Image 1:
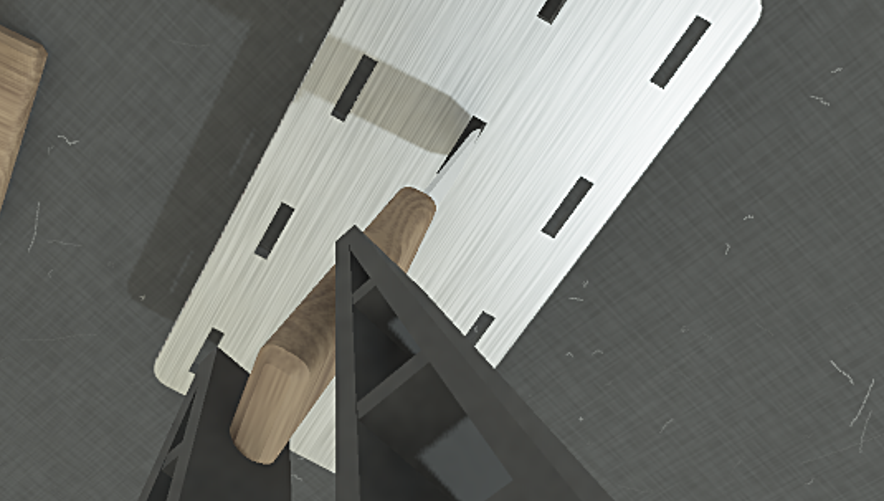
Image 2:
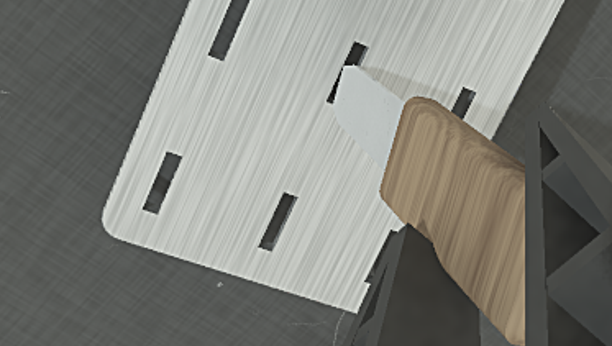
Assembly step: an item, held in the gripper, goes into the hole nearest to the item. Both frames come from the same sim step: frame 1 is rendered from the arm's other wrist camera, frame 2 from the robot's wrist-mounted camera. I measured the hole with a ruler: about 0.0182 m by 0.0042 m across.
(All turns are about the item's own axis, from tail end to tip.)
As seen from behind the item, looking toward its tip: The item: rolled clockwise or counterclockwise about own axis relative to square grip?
counterclockwise
